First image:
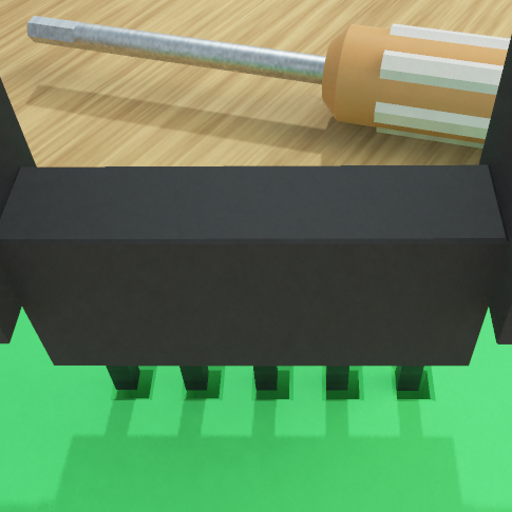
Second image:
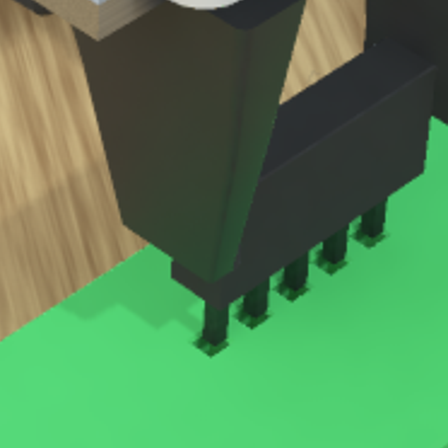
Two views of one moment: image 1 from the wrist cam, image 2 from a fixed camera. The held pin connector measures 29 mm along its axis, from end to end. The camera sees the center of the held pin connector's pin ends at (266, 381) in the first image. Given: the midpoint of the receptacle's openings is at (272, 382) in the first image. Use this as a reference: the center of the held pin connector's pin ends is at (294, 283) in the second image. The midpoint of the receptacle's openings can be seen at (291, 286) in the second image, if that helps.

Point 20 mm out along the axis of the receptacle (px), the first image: (264, 273)
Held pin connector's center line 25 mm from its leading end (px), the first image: (253, 236)
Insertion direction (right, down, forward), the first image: [0.02, 0.65, 0.76]
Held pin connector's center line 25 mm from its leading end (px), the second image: (307, 142)
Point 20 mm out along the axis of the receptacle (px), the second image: (300, 174)
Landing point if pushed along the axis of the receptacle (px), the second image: (294, 284)
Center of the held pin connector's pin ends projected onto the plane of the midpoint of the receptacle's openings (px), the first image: (266, 381)

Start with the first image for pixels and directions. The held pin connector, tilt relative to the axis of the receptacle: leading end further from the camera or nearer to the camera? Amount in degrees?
0 degrees

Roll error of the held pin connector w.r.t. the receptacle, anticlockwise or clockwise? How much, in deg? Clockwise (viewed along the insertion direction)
0 degrees

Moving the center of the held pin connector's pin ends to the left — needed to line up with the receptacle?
No

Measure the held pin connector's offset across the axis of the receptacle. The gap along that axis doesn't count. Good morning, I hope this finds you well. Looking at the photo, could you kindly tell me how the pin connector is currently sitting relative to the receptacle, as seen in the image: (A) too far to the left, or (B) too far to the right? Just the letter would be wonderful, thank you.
A
